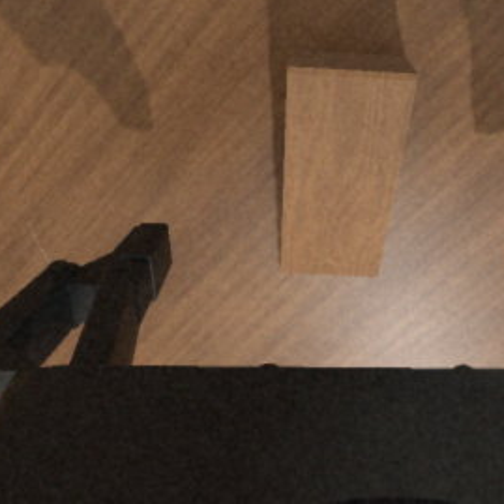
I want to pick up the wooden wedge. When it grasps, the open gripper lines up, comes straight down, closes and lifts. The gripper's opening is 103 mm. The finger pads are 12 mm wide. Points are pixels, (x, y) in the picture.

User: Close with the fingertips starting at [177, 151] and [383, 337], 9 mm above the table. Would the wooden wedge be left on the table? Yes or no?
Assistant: Yes
